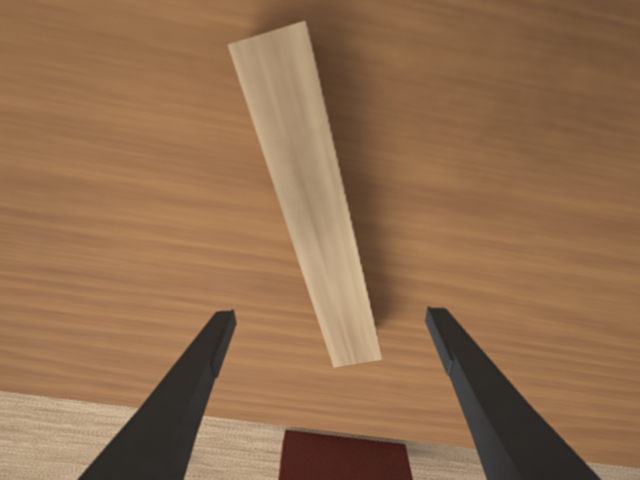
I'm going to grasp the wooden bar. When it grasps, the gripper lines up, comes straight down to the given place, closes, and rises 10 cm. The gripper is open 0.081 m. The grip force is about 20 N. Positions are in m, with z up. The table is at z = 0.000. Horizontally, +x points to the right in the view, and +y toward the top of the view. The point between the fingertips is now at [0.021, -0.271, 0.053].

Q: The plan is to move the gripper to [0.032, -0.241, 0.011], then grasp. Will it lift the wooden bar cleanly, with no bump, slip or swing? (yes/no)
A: yes

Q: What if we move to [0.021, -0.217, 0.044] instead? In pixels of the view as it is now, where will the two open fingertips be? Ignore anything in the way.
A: [224, 189] and [441, 184]

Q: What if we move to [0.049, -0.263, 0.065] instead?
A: [300, 320] and [514, 317]

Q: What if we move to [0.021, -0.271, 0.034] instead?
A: [245, 289] and [414, 286]

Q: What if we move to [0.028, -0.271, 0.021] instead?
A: [265, 275] and [423, 272]

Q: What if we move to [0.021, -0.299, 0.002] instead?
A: [261, 295] and [395, 293]

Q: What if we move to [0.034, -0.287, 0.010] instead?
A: [280, 287] and [423, 285]

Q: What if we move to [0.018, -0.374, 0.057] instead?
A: [252, 462] and [395, 462]
